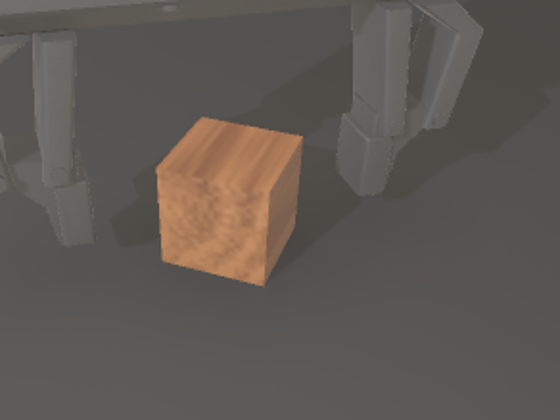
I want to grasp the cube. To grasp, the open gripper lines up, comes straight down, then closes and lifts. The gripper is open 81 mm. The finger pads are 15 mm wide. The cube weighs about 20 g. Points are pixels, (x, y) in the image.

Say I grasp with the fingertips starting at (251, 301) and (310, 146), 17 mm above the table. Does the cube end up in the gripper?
Yes.
